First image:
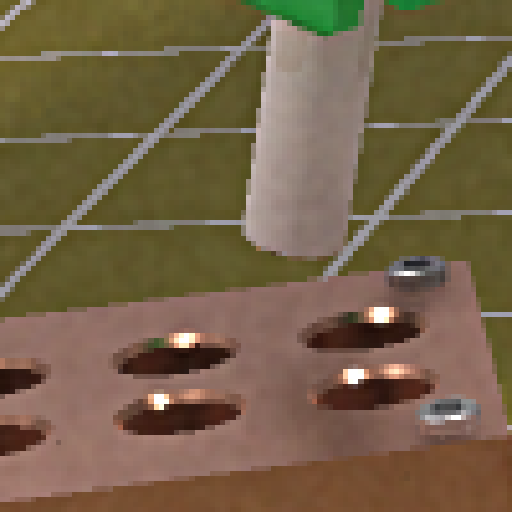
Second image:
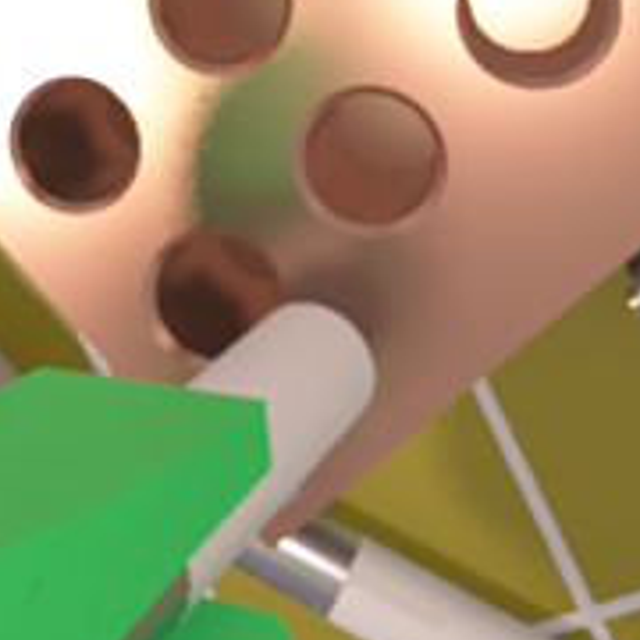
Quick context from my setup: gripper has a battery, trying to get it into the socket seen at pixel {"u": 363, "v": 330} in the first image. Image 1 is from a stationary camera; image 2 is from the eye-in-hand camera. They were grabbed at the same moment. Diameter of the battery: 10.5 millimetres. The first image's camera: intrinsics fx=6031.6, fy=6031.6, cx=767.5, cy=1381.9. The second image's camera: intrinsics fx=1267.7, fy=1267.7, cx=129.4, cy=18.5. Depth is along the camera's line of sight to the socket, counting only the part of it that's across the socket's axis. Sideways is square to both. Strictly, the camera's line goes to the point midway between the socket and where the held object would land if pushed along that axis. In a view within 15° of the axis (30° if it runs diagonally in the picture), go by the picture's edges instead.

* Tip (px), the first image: (293, 240)
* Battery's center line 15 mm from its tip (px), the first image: (314, 100)
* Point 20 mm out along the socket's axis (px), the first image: (337, 135)
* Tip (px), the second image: (315, 362)
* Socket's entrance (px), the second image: (213, 300)
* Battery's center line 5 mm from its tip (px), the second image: (290, 387)
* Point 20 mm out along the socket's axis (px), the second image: (156, 374)
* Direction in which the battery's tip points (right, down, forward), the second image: [0.52, -0.16, 0.84]
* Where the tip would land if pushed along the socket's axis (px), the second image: (327, 335)
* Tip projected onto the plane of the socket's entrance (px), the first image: (302, 312)

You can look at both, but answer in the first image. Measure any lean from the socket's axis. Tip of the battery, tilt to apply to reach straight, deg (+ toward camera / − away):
6°

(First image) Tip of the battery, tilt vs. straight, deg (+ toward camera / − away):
-6°

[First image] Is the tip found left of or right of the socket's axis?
Left

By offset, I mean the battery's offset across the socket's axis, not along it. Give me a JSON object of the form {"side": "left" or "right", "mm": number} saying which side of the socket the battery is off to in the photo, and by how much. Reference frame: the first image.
{"side": "left", "mm": 5.8}

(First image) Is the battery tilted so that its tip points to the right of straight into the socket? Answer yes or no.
no

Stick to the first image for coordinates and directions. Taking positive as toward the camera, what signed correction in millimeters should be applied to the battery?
+8.7 mm

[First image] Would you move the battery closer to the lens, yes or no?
Yes
